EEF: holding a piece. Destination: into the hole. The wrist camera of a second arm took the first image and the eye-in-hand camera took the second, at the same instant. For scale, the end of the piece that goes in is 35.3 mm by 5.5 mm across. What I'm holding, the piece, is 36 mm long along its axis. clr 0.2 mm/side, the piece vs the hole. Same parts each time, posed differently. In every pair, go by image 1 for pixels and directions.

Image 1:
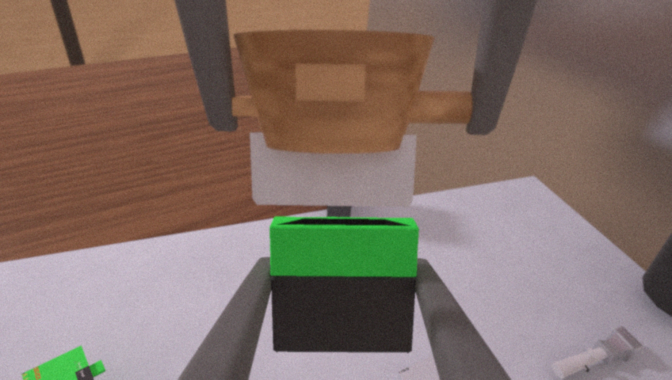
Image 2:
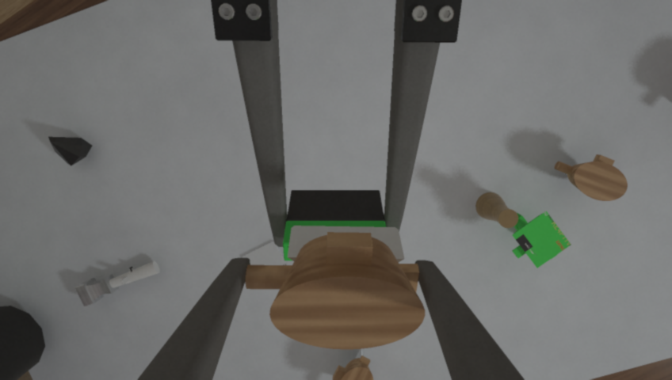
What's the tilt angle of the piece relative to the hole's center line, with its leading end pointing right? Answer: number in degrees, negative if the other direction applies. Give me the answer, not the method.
0
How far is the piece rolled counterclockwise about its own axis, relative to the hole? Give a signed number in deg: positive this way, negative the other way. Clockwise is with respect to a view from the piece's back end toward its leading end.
-1
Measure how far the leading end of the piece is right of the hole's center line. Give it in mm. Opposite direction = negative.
-2.8
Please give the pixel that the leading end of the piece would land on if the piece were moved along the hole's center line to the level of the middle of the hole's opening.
(332, 245)
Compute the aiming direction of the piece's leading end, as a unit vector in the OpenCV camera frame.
[-0.01, 0.97, 0.24]

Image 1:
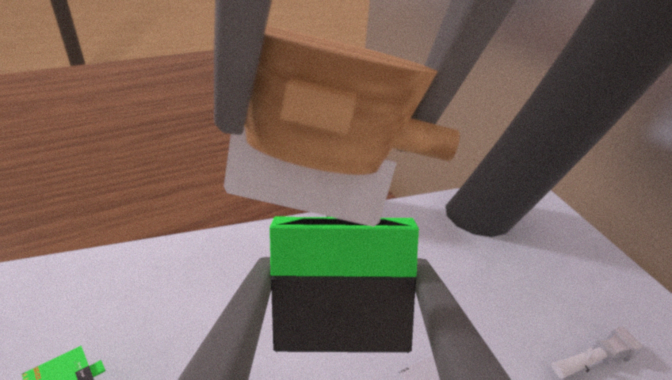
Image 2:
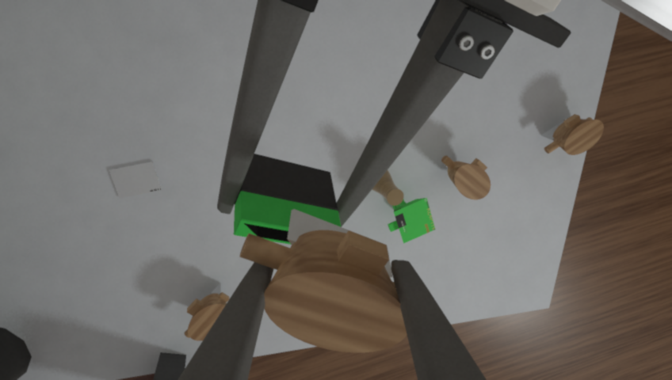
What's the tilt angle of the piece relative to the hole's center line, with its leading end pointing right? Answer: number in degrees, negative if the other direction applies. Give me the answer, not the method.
-12
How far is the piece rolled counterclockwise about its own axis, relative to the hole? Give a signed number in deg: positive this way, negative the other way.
-2
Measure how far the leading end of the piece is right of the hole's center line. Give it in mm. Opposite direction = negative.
-10.3
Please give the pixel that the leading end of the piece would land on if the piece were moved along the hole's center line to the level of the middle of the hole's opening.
(302, 244)
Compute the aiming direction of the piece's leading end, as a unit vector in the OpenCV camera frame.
[-0.22, 0.90, 0.37]

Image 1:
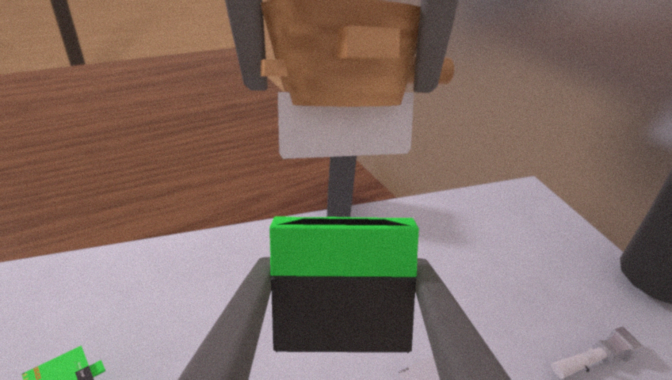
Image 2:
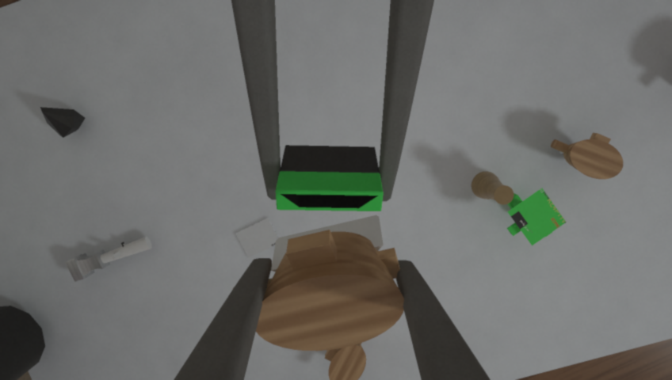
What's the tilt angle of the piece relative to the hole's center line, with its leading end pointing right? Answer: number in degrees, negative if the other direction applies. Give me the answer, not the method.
0
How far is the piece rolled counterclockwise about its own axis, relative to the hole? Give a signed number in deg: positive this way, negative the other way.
+17
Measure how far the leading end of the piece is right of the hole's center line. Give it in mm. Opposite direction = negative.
-0.1
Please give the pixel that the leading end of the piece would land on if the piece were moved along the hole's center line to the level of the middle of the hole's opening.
(343, 221)
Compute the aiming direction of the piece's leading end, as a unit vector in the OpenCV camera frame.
[-0.01, 0.97, 0.24]

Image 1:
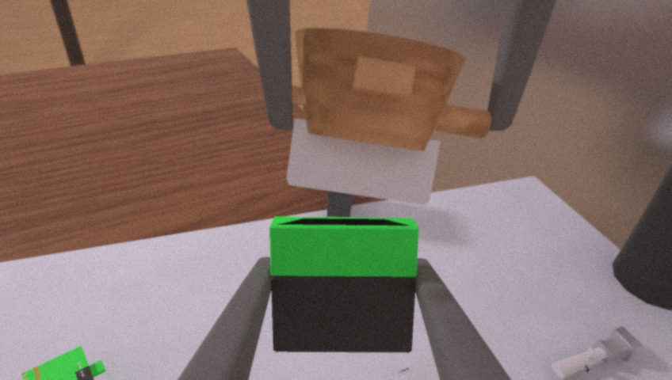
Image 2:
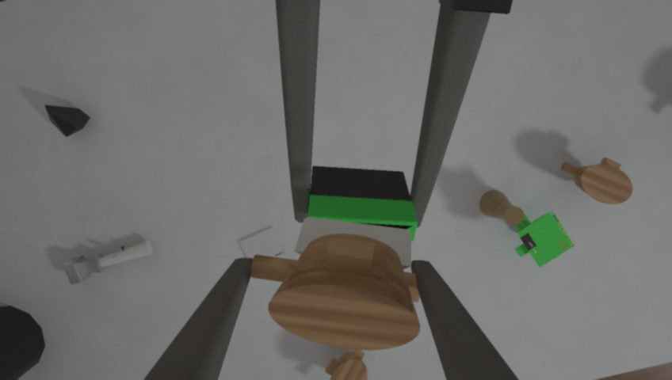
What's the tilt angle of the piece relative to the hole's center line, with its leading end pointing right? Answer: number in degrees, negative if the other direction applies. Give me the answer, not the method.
-8
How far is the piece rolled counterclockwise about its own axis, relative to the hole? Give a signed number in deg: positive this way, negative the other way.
+1
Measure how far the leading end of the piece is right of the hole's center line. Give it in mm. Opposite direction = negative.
+3.2
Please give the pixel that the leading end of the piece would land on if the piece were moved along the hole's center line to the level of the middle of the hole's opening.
(356, 231)
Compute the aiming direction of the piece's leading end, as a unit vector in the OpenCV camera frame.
[-0.15, 0.98, 0.12]

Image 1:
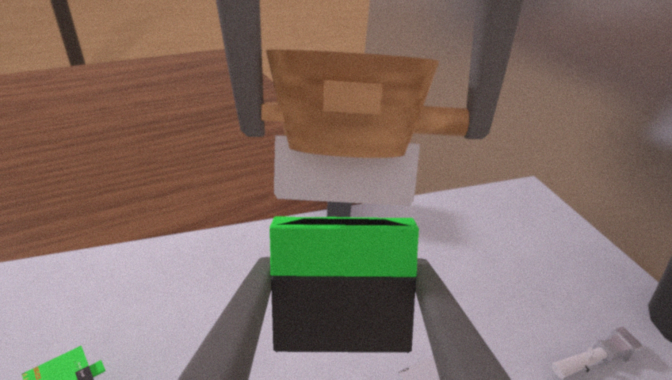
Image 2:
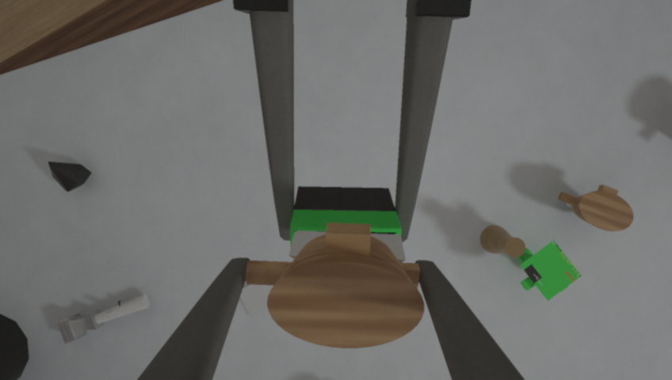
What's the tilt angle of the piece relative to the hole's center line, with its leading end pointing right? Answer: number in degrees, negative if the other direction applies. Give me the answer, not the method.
-3
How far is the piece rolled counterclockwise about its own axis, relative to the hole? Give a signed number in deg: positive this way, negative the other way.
0
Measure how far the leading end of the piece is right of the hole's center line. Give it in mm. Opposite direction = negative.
-0.2
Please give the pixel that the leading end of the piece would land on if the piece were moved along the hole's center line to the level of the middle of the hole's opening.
(343, 226)
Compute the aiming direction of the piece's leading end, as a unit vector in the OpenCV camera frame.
[-0.06, 0.97, 0.24]

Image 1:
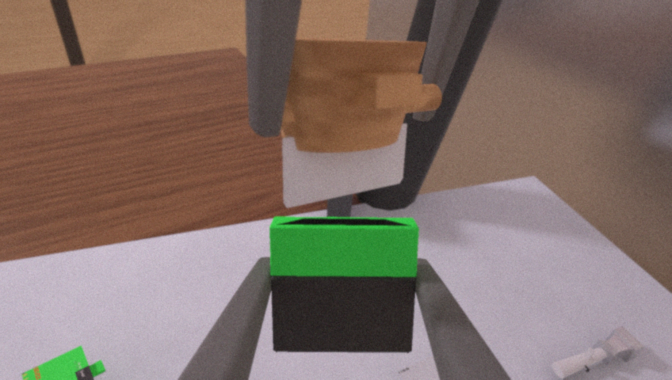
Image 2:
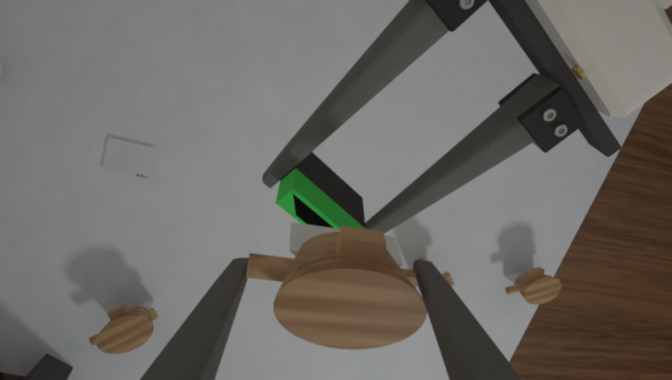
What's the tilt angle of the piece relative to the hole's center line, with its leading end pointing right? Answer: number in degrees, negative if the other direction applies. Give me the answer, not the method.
-1
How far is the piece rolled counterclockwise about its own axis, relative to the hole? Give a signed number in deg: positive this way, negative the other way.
+35
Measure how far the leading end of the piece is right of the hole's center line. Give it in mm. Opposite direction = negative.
-0.7
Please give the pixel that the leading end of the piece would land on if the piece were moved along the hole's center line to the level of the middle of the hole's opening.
(341, 231)
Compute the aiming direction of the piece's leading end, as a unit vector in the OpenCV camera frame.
[-0.03, 0.94, 0.33]
